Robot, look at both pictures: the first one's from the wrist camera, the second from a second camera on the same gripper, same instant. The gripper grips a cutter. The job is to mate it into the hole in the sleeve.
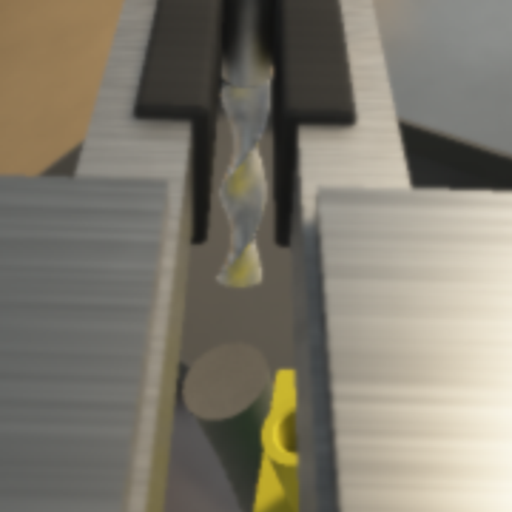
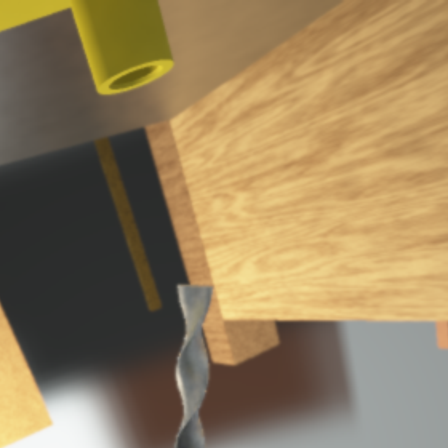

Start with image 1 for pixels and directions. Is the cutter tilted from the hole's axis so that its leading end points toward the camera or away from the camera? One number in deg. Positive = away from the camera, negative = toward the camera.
6
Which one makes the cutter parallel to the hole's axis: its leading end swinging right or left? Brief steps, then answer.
Leading end at (239, 279)
30 mm back along its center line: (244, 125)
If it were straight, that would be at (177, 132)
The difference has a component of 63.8 px right
At about 6.93 px/mm, that's 63.8 / 6.93 = 9.2 mm
Its rear end leans asin(9.2 / 30) = 18° that way, so its leading end points left
So: Right
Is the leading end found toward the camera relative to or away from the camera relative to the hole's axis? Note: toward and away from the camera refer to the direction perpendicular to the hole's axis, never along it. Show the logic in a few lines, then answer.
Image 1: leading end at (239, 279), hole at (298, 429)
Image 2: leading end at (195, 286), hole at (135, 77)
Let g be the gap along the axis, d the offset away from image 1's camera, and s the offset to the right in image 1
s ≈ 0.6 mm
In image 1 it looks 23.2 mm out along the axis: 0.64 g + 0.77 d = 23.2
In image 2 it looks 34.2 mm out along the axis: 0.98 g + 0.18 d + 0.07 s = 34.2
Solving: g = 34.6 mm, d = 1.4 mm
So: Away
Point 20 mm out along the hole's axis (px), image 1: (265, 350)
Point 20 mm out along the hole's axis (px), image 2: (172, 207)
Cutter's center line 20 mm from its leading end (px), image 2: (192, 384)
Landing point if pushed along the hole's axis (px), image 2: (136, 80)
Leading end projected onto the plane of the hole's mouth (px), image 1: (298, 420)
